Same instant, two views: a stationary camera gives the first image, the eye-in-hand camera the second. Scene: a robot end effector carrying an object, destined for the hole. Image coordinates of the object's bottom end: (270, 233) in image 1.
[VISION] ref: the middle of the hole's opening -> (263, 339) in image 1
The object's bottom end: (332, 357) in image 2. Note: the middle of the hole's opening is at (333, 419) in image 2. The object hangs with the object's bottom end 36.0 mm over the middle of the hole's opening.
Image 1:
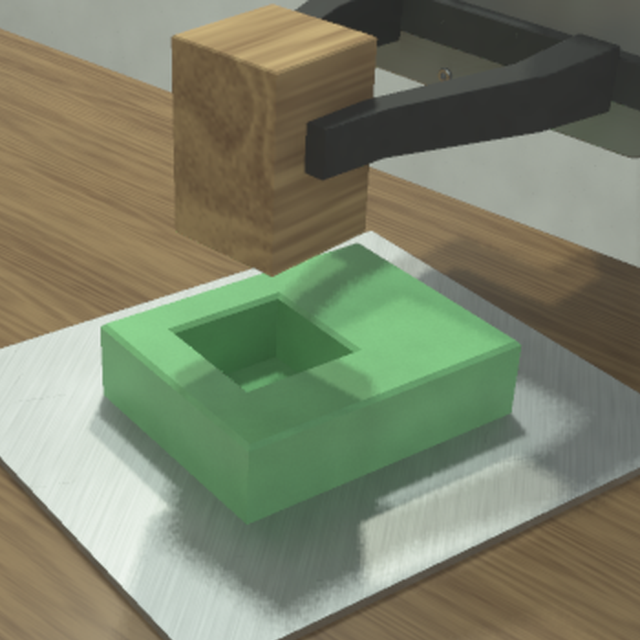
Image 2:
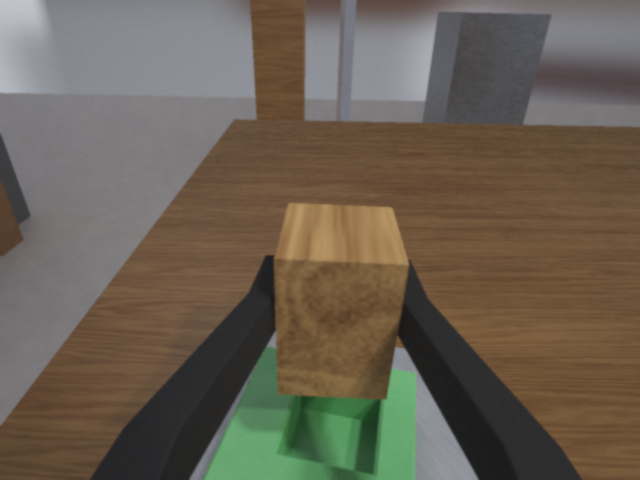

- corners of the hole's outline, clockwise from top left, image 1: (173, 329), (278, 294), (355, 349), (247, 388)
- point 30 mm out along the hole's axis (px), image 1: (266, 249)
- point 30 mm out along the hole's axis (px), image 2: (336, 369)
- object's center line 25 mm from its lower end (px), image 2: (335, 307)
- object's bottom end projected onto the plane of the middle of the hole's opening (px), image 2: (329, 417)
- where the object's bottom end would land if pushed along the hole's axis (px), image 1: (266, 342)
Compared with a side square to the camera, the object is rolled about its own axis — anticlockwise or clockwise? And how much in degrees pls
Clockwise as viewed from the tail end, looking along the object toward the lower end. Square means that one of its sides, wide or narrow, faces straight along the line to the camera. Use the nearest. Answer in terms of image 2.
2 degrees anticlockwise
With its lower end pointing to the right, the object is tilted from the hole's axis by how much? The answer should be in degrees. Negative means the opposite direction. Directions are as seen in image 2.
-1
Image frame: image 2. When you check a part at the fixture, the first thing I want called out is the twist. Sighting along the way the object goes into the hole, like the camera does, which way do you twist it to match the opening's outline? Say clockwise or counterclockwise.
clockwise
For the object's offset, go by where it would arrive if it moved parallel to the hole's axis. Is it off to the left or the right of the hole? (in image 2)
left
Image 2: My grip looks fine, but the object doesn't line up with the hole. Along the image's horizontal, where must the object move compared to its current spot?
To the right of it.
